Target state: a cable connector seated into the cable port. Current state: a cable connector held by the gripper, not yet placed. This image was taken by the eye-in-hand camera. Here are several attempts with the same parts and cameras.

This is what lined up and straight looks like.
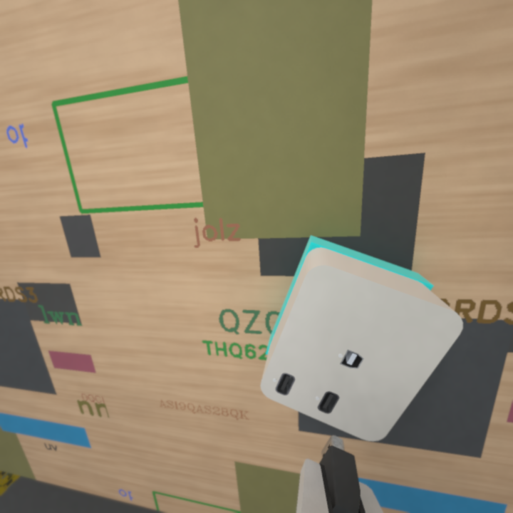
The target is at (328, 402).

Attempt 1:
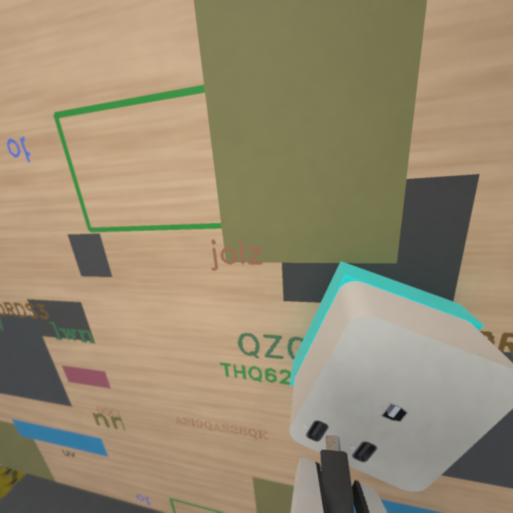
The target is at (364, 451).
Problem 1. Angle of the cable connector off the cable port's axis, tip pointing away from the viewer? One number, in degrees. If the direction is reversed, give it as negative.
-7

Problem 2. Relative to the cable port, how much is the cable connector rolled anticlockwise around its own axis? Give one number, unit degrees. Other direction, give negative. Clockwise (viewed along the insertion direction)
27

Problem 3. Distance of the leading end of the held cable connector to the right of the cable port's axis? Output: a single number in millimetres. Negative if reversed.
-13.1

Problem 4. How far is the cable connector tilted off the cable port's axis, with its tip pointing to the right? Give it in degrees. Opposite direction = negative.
-1
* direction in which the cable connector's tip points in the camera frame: [0.18, -0.43, 0.88]

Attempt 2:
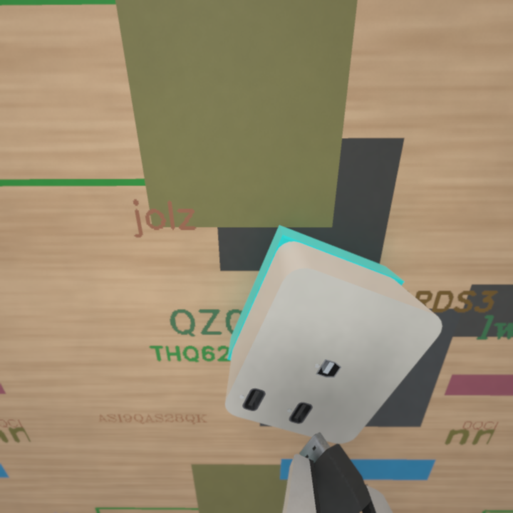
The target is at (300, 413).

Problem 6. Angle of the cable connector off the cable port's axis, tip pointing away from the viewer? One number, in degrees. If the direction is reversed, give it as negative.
-19

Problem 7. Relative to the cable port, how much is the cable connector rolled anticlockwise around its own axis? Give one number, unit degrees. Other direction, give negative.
-9

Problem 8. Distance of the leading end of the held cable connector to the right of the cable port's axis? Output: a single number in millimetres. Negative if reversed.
1.7

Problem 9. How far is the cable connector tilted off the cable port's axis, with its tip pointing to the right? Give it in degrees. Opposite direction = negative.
-27
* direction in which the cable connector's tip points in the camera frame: [-0.49, -0.49, 0.72]

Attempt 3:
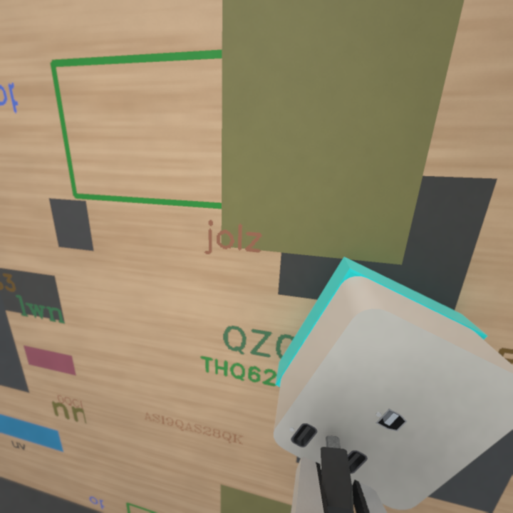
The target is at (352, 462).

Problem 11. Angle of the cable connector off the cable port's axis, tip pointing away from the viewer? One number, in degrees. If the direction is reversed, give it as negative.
0

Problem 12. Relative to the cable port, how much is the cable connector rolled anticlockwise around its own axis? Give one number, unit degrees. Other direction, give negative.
33

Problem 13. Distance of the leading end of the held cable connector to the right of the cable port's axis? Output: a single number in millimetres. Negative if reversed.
-7.4

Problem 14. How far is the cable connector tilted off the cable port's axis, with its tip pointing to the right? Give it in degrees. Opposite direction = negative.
0
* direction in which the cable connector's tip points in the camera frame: [0.21, -0.28, 0.94]
